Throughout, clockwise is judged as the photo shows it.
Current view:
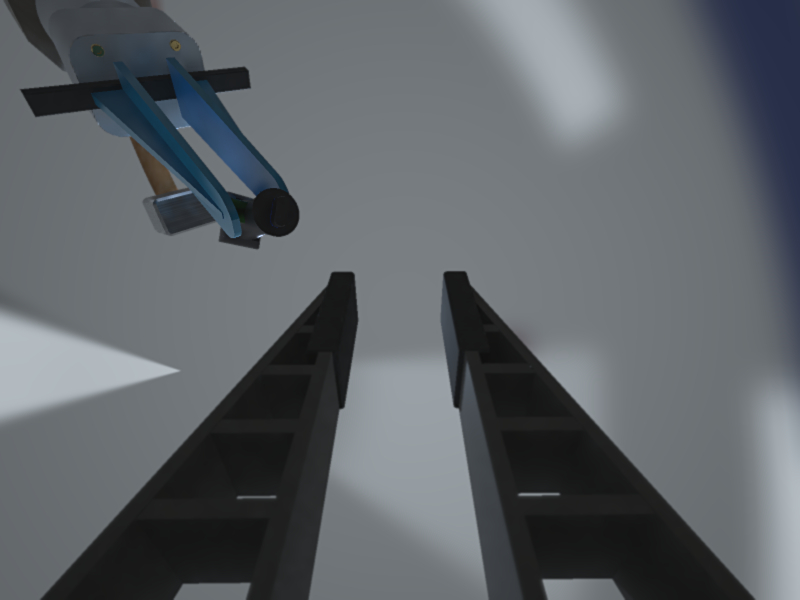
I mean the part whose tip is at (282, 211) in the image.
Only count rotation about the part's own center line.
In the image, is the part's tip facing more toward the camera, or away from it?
Toward

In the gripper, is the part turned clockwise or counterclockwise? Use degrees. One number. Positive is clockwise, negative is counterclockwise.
32
